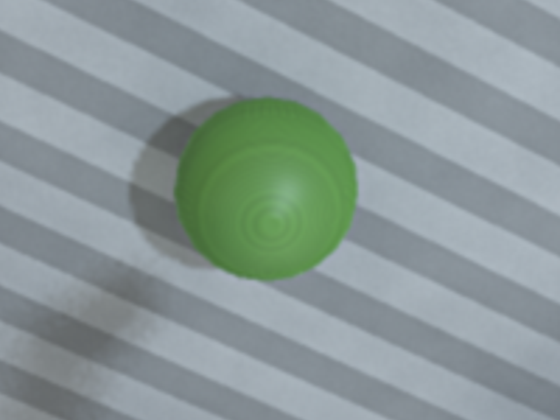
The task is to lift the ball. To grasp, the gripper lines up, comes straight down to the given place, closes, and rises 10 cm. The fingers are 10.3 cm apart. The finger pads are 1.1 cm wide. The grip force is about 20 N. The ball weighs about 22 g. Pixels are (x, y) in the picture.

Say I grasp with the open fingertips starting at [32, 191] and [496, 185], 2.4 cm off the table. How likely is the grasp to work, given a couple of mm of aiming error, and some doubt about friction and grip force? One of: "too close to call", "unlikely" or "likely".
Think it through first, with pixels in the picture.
Way in: clear.
The fingers overlap it by 1.7 cm from their tips.
Width at the pads: 3.9 cm
Once gripped, the pads press on it about 10° from head-on.
Weight: about 22 g
Center of mass: [265, 190], 0.2 cm horizontally from the middle of where it's gripped
The pads can hold that.
Answer: likely
